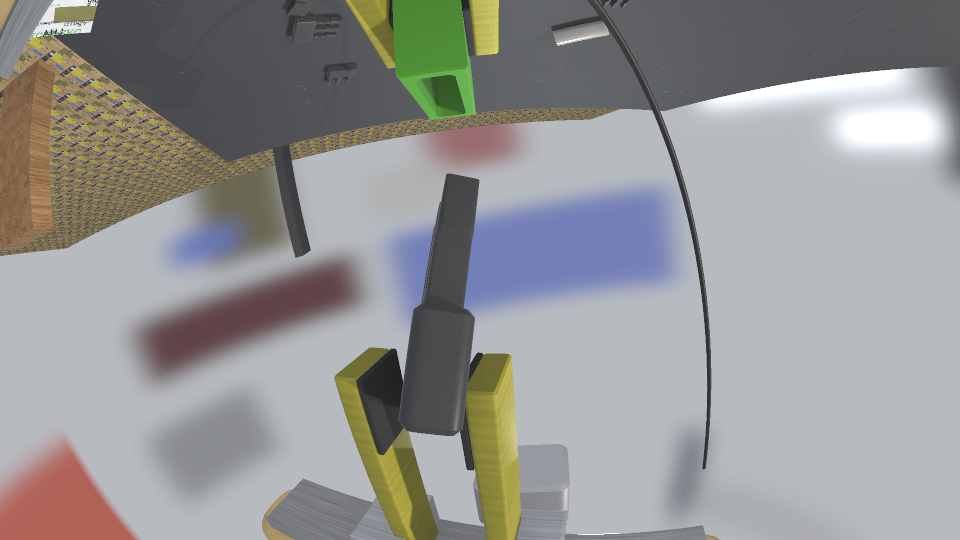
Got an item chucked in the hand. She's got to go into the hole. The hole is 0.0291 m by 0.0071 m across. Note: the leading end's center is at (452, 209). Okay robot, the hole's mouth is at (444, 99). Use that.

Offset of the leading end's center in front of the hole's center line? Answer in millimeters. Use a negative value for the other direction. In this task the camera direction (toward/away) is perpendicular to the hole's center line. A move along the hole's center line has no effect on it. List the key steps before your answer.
Leading end at (452, 209), hole at (444, 99)
Gap along the axis ≈ 23.2 mm
Pushed straight in, it lands at (441, 95)
Its miss has a component of 4.3 px toward the viewer
Scale that way ≈ 1.4 px/mm
Offset = 4.3 / 1.4 = 3.1 mm
So: 3.1
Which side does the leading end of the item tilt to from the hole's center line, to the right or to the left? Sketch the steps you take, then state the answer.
Leading end at (452, 209)
30 mm back along its center line: (430, 364)
If it were straight, that would be at (468, 349)
The difference has a component of 35.0 px to the left
At about 5.12 px/mm, that's 35.0 / 5.12 = 6.8 mm
Its back end leans asin(6.8 / 30) = 13° that way, so its leading end points to the right
So: Right
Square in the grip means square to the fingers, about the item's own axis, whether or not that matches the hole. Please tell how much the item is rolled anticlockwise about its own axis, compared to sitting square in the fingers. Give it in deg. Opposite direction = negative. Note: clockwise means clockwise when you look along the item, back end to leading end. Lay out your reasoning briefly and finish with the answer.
Across its leading end, its midline runs from (438, 206) to (466, 211)
Square in the fingers, that would run from (439, 209) to (466, 208)
So it's rolled about 28° clockwise
So: -28
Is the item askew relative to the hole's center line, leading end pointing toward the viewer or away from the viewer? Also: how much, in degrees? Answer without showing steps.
Away, 29 deg
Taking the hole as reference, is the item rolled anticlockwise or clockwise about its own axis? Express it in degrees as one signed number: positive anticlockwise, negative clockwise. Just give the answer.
-14
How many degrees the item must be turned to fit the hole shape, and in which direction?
14° counterclockwise
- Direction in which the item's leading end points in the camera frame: [0.11, -0.95, 0.31]
